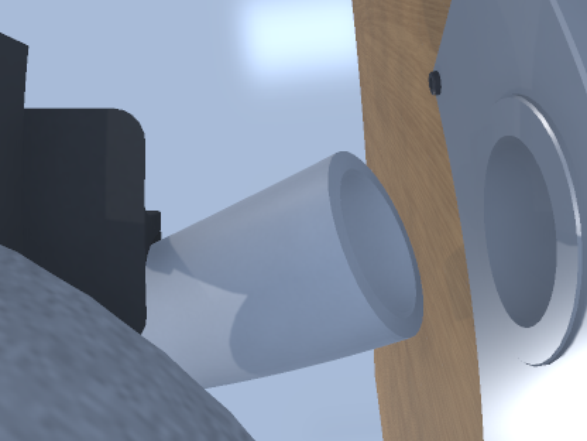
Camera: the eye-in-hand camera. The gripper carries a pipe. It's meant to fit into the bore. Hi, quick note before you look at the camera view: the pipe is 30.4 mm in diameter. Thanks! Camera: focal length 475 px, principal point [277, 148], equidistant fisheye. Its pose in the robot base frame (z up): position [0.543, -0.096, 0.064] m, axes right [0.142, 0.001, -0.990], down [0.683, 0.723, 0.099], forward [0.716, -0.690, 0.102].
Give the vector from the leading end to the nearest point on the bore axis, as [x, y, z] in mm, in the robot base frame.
[1.2, 0.6, 0.0]

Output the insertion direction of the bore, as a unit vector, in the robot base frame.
[0.00, 0.00, -1.00]

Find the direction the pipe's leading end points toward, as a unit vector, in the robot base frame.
[-0.49, -0.02, -0.87]

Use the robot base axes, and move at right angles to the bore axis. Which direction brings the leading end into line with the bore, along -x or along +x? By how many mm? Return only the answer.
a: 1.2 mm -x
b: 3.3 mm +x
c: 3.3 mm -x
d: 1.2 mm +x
d

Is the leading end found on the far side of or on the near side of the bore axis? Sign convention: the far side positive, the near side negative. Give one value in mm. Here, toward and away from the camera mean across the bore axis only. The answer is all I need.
-0.7

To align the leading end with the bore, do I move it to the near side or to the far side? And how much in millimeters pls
0.7 mm to the far side

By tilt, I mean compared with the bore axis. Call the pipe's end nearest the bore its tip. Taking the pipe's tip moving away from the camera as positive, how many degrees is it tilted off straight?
-25.0°

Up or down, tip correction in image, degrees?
Down 15.3°

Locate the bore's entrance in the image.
[514, 232]

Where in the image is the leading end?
[381, 241]

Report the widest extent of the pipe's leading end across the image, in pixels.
199

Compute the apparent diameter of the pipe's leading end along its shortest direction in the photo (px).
66

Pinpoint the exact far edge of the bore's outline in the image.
[485, 235]

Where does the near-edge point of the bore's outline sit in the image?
[555, 226]

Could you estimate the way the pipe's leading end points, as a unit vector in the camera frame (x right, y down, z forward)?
[0.80, -0.43, -0.43]

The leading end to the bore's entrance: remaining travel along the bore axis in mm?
21.6 mm

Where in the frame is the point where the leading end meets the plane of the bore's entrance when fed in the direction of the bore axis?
[514, 224]
